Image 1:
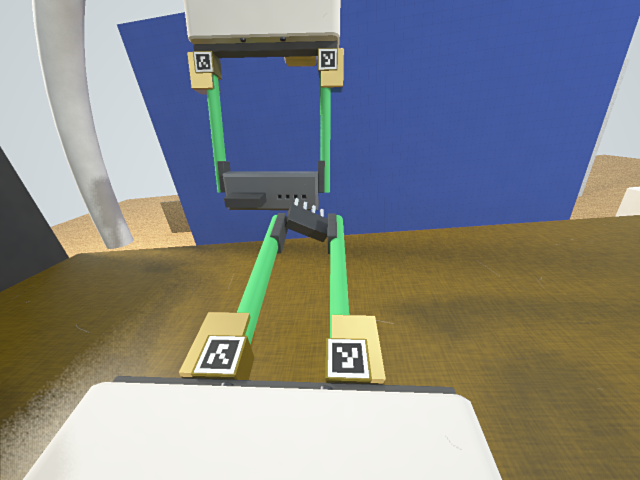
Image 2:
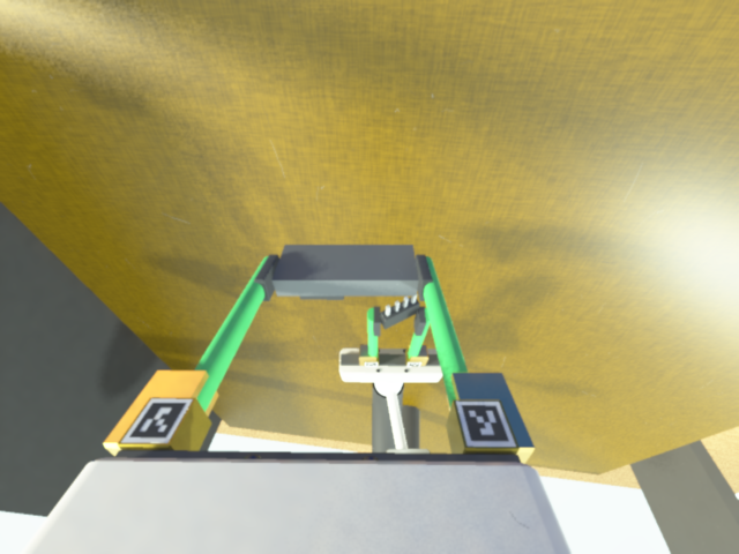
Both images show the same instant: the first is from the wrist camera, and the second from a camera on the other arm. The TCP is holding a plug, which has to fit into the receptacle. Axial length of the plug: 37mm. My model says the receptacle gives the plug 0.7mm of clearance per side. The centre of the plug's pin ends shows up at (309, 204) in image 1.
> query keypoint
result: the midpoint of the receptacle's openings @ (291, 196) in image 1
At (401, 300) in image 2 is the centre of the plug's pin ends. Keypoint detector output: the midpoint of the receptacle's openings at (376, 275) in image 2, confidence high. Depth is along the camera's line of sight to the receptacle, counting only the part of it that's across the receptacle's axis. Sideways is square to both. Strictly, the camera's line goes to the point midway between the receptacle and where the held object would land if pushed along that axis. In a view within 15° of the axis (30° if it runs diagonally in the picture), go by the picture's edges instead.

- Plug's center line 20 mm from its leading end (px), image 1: (308, 218)
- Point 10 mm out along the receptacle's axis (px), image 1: (290, 199)
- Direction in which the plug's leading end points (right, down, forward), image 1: [0.03, -0.65, 0.76]
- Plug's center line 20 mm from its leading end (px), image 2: (400, 310)
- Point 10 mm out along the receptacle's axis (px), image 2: (376, 285)
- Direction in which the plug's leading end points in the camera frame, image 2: [-0.02, -0.49, -0.87]
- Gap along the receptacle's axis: 26.6 mm
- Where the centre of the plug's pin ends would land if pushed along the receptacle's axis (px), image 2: (404, 275)
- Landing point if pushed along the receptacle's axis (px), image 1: (311, 197)

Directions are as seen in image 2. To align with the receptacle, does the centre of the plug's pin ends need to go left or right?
Left

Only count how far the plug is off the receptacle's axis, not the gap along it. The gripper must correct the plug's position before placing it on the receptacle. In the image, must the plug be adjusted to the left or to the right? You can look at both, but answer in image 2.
To the left

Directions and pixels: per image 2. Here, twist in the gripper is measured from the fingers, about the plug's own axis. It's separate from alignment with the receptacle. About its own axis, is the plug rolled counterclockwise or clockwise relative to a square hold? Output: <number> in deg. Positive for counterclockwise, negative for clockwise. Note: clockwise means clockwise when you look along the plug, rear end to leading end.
-27

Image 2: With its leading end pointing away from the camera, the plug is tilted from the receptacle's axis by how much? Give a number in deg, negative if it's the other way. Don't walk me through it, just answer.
-16

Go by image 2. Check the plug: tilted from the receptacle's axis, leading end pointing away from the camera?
No

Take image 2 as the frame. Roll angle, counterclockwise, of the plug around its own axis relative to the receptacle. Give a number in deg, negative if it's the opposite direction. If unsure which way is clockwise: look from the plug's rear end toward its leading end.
-27

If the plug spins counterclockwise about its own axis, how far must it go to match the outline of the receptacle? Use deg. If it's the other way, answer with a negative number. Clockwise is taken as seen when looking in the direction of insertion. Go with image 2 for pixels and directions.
27
